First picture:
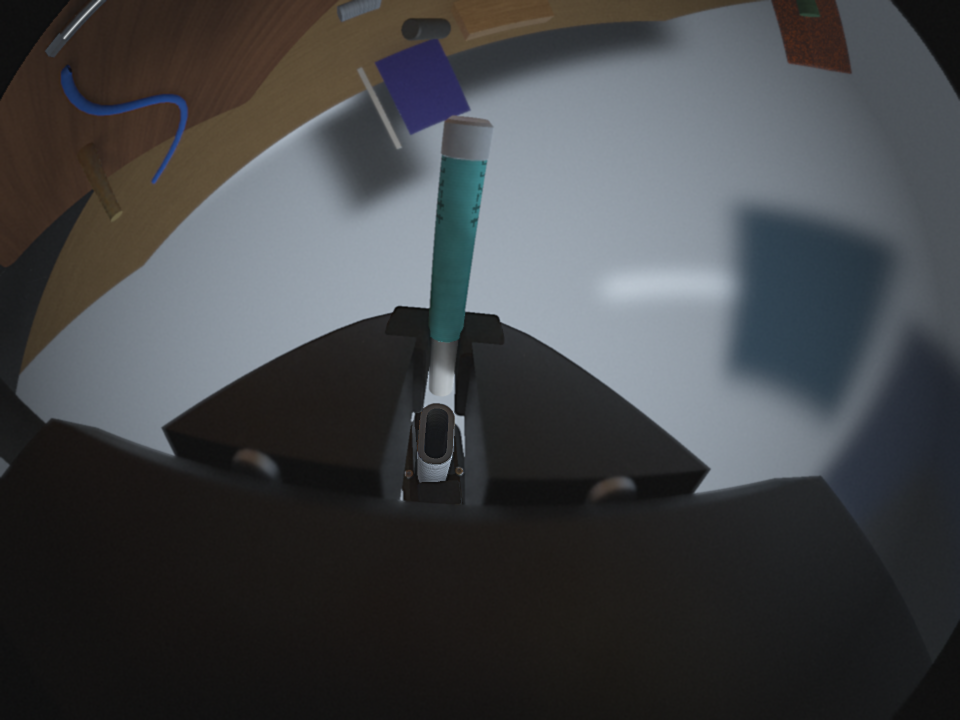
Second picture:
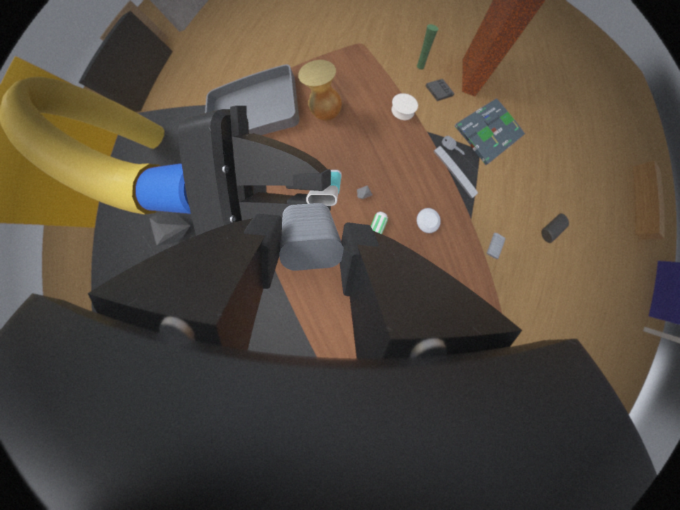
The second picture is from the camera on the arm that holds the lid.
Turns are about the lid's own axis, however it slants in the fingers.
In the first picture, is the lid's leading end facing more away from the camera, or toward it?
Toward

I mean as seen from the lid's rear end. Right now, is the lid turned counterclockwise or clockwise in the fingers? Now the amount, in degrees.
8° counterclockwise
